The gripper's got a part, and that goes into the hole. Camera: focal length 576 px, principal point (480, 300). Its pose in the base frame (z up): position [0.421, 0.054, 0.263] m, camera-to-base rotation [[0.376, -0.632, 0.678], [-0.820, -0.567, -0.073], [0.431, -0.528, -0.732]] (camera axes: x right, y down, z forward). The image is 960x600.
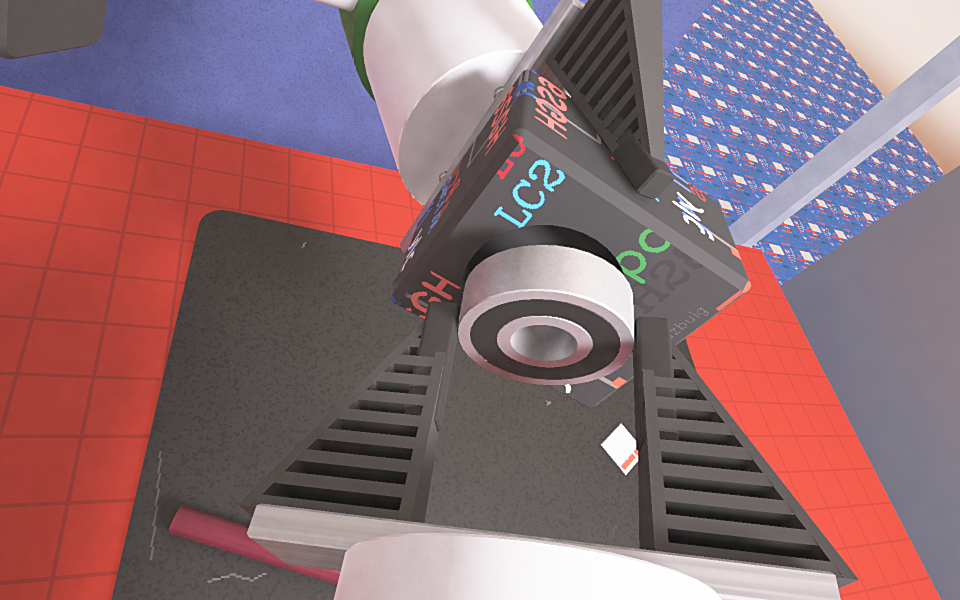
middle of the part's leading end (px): (546, 300)
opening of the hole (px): (542, 293)
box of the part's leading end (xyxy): [465, 245, 632, 345]
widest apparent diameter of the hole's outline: 164 px
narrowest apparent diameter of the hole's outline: 126 px
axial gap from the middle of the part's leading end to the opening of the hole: 5.8 mm
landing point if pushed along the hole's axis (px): (547, 286)
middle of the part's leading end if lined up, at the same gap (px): (542, 308)
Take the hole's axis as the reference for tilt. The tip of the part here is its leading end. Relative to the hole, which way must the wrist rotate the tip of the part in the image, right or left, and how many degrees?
Left, 2 degrees
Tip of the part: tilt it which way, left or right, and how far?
2° to the left
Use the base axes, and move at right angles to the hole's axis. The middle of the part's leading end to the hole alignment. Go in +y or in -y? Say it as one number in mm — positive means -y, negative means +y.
0.4
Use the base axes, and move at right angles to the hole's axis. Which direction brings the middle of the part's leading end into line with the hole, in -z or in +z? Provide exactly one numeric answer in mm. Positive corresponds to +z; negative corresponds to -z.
-2.7
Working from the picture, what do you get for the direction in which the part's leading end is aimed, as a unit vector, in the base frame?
[0.95, 0.31, 0.05]
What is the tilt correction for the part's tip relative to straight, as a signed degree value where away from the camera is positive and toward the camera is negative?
+14°
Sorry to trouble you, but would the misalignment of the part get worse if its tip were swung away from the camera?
No
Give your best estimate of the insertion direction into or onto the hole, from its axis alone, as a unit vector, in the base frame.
[0.96, 0.22, -0.17]
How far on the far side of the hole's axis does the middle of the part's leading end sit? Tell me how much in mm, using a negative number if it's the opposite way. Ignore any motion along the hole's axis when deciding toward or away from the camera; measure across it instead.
-2.5
